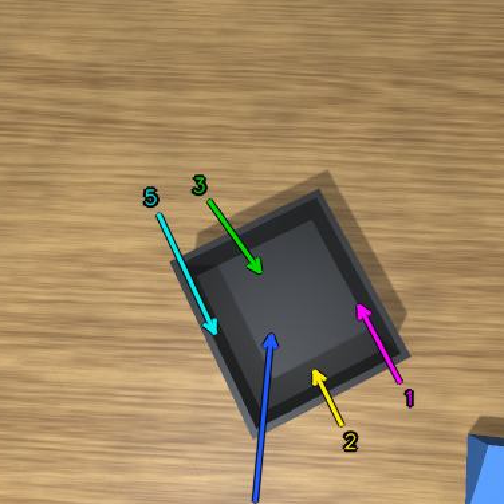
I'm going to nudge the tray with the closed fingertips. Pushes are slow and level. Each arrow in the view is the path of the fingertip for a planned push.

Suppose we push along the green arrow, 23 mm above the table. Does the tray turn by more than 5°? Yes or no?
No

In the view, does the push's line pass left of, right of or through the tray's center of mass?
Through it

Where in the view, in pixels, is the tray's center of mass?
(287, 311)

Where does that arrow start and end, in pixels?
From (209, 201) to (259, 271)
